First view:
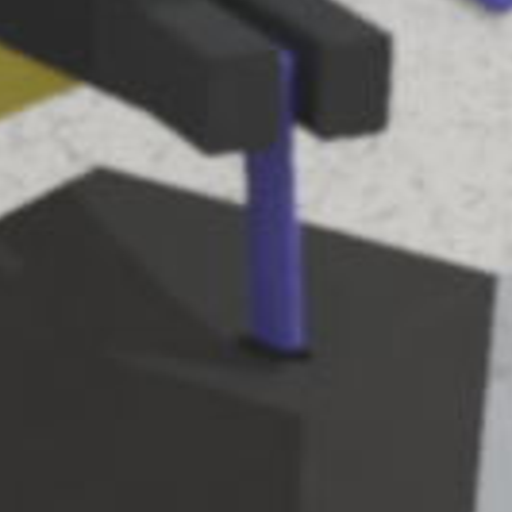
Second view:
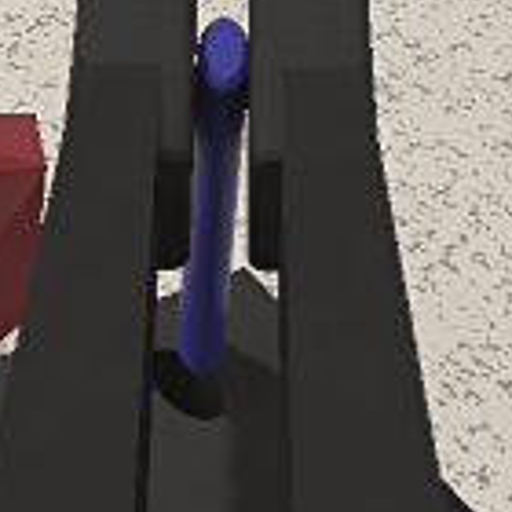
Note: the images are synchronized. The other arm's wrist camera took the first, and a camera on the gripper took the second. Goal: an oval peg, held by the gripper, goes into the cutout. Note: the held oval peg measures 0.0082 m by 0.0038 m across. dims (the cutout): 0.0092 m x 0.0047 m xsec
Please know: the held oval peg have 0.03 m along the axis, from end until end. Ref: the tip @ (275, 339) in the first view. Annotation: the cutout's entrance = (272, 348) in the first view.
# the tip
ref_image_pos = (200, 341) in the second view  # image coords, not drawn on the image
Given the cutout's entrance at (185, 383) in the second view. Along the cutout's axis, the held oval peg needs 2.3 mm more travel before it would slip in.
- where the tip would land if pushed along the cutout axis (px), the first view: (275, 360)
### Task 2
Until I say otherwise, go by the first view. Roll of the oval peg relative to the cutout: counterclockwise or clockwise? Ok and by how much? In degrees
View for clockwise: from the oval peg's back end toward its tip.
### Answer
31 deg clockwise
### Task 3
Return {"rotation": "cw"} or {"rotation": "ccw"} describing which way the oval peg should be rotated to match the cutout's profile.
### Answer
{"rotation": "ccw"}
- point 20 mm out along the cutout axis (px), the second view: (187, 182)
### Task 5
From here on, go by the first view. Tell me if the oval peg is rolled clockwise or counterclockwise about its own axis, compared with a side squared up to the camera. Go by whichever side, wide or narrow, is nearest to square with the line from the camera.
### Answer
counterclockwise
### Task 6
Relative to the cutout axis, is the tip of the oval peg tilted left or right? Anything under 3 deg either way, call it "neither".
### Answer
right
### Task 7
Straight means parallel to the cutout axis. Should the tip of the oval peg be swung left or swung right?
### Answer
It should be swung left.
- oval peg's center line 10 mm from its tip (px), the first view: (272, 245)
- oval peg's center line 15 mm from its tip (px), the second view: (212, 201)
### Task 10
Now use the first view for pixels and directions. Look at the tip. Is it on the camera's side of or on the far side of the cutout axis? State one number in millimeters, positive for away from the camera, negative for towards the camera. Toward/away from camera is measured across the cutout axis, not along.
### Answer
-2.7
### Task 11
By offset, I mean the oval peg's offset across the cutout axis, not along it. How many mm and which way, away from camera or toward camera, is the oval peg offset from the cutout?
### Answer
2.7 mm toward the camera.
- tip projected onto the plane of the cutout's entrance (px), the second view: (200, 363)
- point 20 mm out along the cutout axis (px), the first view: (280, 161)
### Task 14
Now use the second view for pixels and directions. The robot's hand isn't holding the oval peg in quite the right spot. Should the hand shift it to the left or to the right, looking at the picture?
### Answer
It should shift it to the left.
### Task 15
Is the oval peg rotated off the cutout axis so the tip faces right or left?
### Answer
left
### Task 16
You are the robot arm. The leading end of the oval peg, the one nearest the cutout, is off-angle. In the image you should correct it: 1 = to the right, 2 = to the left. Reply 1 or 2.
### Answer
1
